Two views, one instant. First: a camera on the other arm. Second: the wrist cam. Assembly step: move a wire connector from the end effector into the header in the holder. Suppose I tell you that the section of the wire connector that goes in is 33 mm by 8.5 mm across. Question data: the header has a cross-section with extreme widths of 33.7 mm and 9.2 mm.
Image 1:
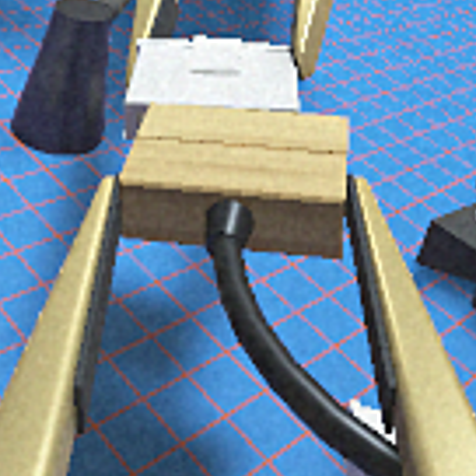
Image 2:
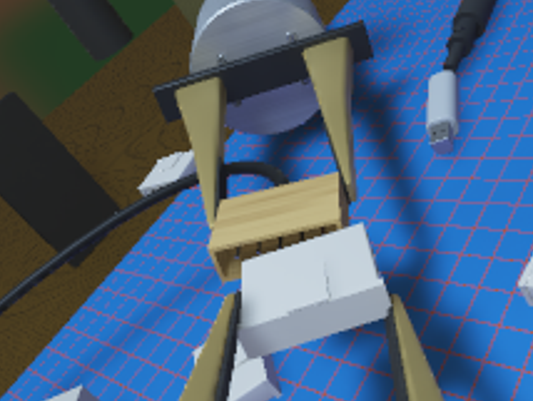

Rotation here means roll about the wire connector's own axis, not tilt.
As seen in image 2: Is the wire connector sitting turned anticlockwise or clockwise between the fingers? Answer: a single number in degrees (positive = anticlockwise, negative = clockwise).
+19
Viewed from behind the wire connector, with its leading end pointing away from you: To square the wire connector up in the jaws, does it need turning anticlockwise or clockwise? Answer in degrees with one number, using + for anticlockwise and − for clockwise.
-19
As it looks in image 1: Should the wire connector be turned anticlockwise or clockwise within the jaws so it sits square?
Anticlockwise
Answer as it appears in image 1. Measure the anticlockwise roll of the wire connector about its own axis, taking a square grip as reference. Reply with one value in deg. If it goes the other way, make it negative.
-19
